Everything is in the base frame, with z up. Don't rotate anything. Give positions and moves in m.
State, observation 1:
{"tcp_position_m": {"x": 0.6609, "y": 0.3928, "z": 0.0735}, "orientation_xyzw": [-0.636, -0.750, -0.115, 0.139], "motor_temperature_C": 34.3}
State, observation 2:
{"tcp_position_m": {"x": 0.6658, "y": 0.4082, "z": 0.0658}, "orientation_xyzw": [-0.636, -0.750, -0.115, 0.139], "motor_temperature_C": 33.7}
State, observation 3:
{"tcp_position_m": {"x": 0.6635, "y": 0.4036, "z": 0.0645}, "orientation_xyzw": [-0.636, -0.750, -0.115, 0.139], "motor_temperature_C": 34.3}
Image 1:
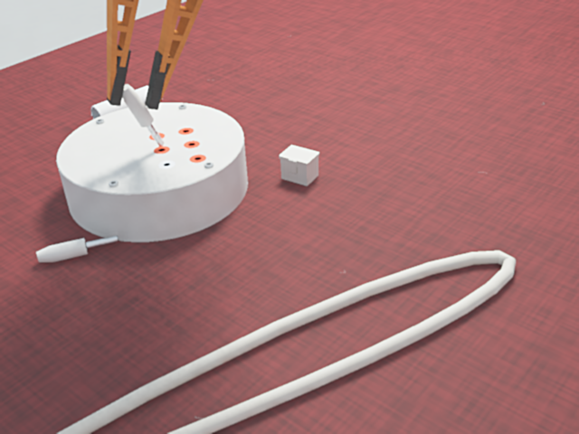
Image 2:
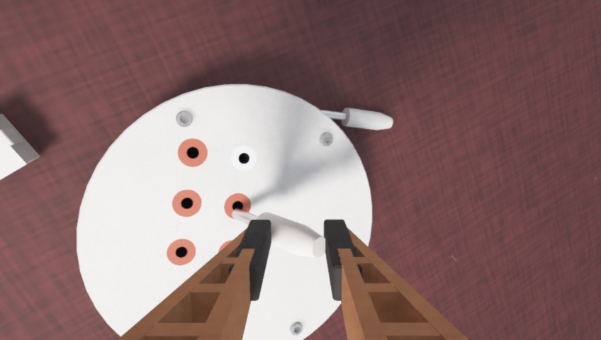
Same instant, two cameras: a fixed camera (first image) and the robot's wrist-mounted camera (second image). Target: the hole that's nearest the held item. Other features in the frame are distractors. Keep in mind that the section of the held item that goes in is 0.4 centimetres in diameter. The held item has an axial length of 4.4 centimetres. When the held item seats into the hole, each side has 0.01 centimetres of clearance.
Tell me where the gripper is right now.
{"x": 0.6635, "y": 0.4036, "z": 0.0645}
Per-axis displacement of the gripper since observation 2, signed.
{"x": -0.0023, "y": -0.0046, "z": -0.0013}
